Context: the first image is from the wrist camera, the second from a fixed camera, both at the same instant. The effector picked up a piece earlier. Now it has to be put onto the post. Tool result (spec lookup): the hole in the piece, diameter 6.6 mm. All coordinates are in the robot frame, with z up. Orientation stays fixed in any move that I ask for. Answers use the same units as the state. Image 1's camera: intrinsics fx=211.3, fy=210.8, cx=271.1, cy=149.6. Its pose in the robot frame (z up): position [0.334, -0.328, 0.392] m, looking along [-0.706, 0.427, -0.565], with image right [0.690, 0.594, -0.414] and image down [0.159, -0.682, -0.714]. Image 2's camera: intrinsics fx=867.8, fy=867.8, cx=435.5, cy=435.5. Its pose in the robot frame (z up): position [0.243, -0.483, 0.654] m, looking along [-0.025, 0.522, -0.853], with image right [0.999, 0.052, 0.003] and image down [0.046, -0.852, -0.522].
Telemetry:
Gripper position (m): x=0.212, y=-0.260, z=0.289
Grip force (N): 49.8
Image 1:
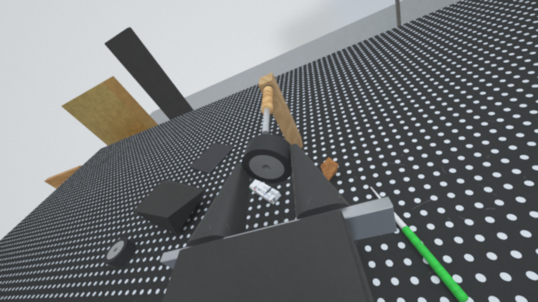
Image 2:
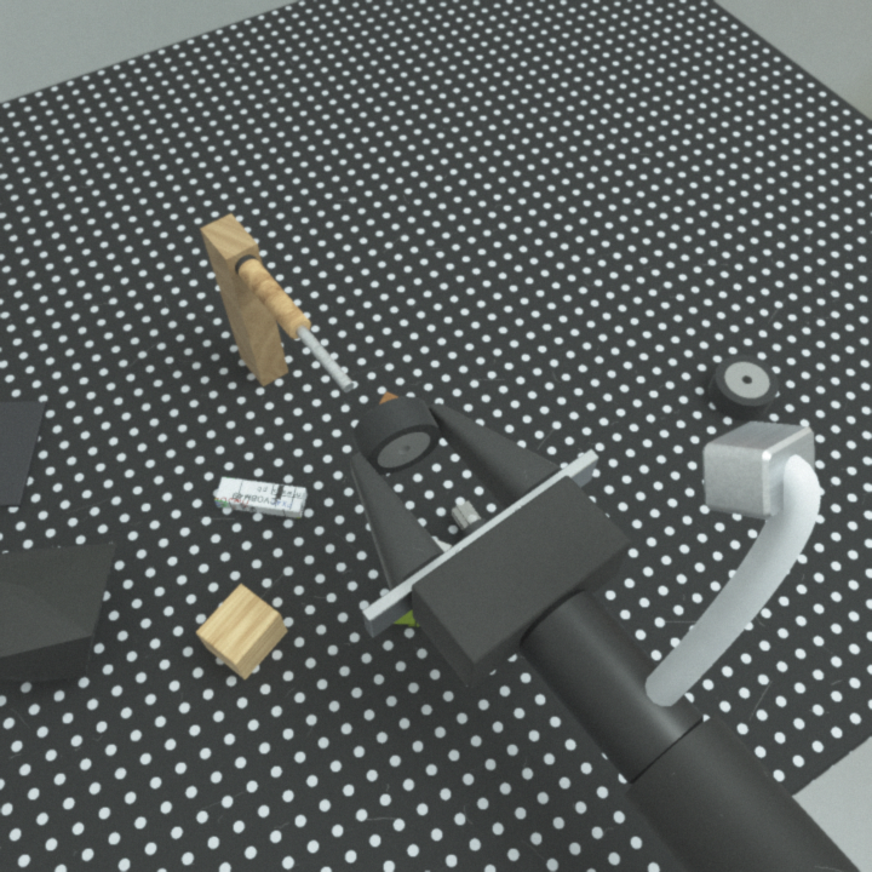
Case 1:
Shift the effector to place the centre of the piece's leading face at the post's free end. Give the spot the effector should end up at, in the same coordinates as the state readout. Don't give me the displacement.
x=0.190, y=-0.242, z=0.291
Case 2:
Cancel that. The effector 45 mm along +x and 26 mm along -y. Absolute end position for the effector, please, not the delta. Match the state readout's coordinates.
x=0.257, y=-0.286, z=0.289
